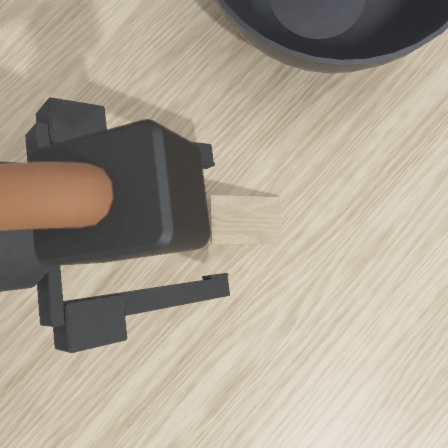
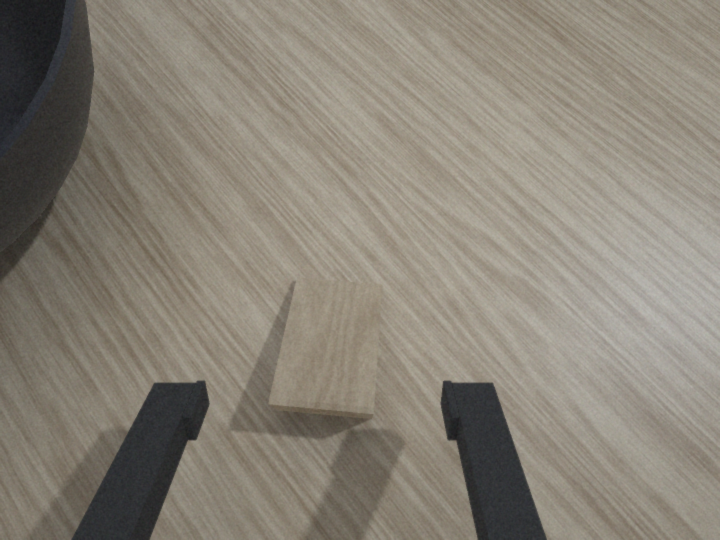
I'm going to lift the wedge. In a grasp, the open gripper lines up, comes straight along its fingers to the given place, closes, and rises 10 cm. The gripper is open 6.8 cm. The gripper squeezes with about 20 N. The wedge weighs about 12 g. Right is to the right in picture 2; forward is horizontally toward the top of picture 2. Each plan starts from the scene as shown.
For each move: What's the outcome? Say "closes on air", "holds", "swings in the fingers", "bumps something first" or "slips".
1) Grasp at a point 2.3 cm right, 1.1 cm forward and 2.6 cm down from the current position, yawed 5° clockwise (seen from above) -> bumps something first
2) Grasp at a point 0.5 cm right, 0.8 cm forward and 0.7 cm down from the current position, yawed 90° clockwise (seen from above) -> closes on air
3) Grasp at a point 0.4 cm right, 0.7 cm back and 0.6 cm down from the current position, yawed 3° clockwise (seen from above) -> closes on air
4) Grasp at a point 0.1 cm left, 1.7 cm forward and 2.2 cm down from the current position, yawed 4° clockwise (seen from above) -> holds
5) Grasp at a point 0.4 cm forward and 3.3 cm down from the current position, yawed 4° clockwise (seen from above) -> bumps something first
